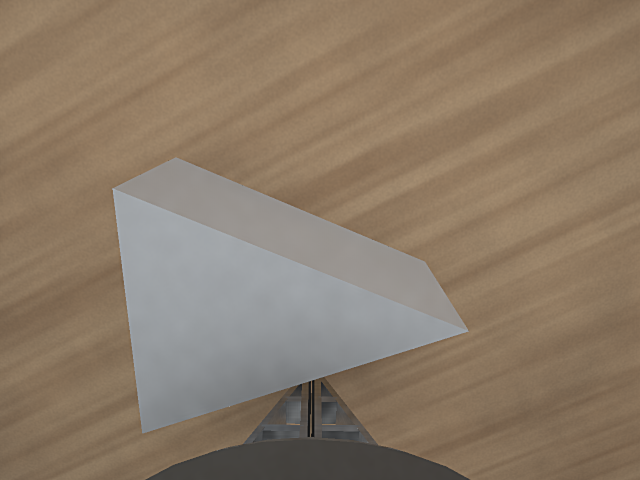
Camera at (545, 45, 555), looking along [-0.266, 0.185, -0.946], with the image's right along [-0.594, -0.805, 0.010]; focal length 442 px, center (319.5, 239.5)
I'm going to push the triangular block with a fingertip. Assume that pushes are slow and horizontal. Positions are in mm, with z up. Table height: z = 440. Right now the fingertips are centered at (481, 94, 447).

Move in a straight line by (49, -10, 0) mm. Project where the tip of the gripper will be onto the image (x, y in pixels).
(227, 234)

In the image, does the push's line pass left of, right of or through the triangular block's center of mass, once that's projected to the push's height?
Left of it

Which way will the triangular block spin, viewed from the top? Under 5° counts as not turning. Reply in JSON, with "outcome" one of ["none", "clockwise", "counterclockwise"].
{"outcome": "clockwise"}
